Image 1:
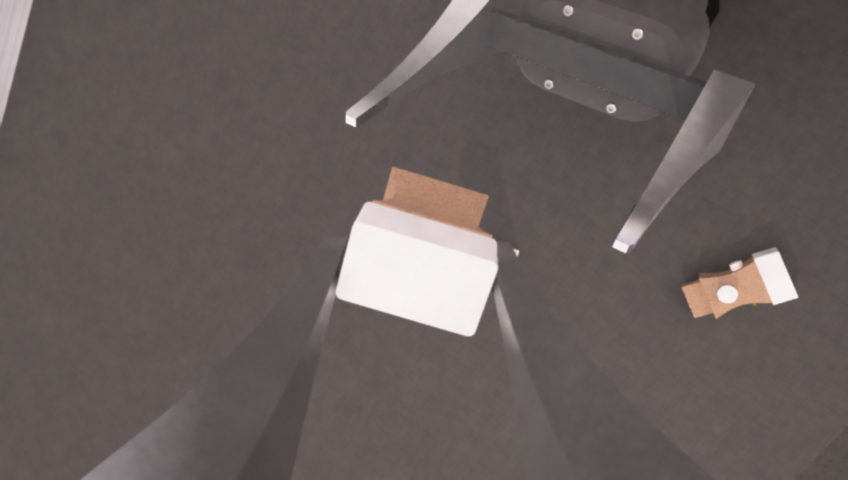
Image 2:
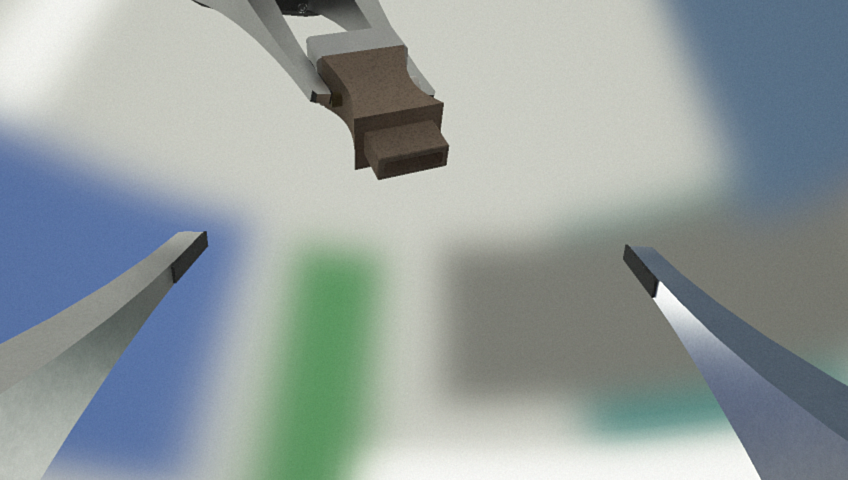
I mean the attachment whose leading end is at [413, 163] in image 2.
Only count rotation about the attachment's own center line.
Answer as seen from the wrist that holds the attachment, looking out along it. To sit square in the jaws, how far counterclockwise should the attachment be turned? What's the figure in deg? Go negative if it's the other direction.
14

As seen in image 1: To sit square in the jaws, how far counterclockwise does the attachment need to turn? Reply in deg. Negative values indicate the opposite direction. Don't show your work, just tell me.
14

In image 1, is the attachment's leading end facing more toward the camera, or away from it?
away

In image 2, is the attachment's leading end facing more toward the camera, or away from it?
toward

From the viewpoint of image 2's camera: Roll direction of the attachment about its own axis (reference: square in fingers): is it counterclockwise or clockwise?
counterclockwise
